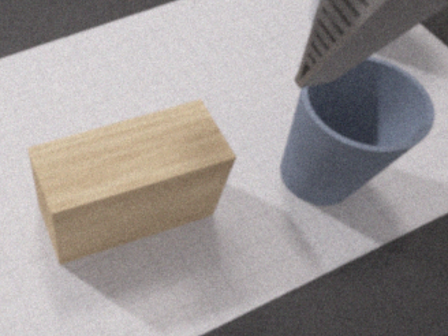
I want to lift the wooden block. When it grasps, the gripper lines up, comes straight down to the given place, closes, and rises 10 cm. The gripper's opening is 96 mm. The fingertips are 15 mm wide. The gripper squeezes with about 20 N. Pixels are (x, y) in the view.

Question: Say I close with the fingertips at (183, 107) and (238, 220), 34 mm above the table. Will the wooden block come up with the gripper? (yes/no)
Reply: yes
